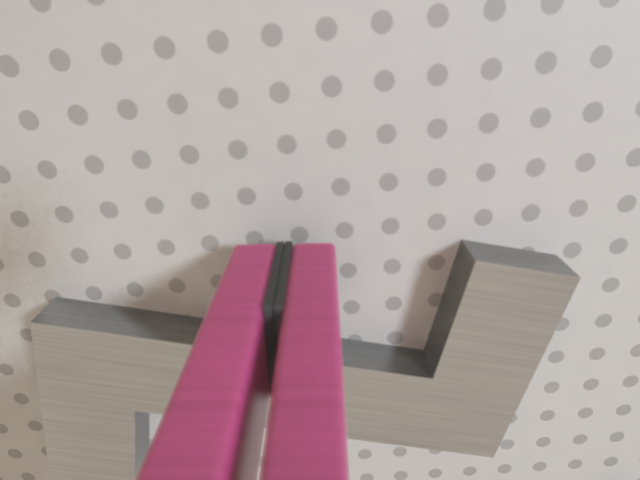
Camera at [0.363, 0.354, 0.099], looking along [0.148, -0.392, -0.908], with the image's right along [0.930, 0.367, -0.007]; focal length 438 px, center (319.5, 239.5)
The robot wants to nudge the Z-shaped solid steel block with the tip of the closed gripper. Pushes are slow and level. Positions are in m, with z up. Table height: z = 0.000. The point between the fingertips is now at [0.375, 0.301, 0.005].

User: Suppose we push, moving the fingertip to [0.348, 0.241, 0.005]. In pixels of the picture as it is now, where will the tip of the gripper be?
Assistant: [130, 415]

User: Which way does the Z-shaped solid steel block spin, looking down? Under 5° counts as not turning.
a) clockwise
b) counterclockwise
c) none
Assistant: b
